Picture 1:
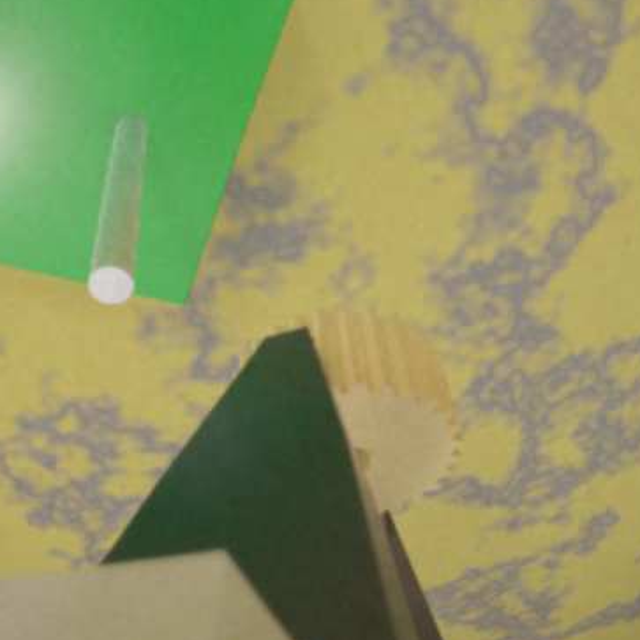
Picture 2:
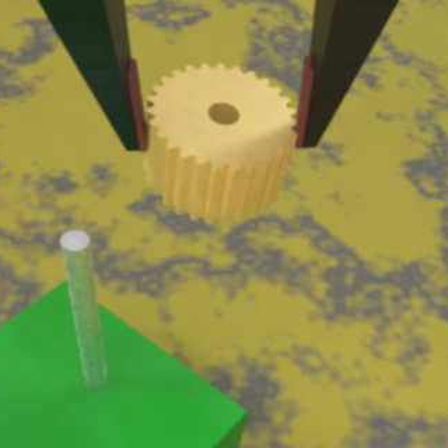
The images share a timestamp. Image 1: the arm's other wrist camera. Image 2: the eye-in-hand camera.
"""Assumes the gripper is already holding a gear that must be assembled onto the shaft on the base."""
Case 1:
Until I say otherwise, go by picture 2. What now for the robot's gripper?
Swing the gear's tail end 5.7° away from the camera, pivoting on its leading end. Shift the gear 27.6 mm left and 19.4 mm towards the camera. Then push it straight on.
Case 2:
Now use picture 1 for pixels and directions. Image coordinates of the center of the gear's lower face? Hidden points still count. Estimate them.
[338, 383]
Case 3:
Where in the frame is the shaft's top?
[111, 285]
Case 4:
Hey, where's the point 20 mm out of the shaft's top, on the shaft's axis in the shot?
[99, 400]
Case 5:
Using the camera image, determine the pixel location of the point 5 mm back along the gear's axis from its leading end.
[342, 410]
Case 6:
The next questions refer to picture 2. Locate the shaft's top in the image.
[75, 240]
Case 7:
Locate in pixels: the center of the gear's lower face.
[214, 172]
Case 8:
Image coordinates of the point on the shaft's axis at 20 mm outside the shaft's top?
[60, 143]
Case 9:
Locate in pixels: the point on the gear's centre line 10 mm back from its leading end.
[221, 130]
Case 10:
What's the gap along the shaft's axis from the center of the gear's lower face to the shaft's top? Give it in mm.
1.6 mm
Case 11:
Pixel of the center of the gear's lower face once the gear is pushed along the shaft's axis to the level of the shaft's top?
[213, 179]
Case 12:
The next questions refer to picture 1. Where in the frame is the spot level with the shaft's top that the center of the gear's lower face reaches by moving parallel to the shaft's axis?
[336, 375]
